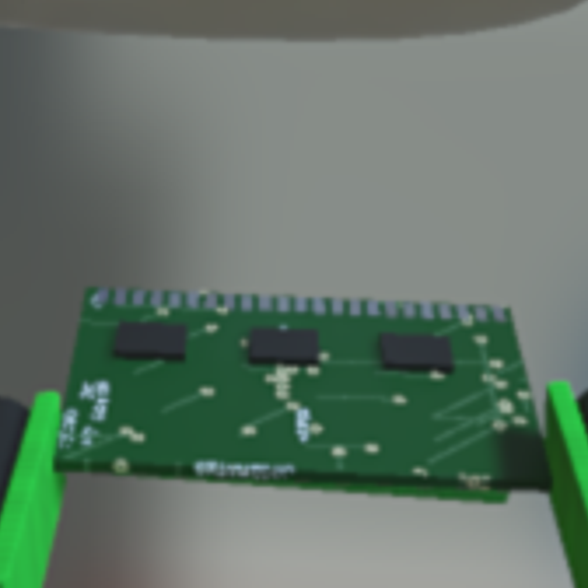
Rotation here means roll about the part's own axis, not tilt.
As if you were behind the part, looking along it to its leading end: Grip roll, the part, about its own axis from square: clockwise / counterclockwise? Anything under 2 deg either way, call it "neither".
clockwise
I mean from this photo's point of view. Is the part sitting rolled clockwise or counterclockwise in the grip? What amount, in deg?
4 deg clockwise
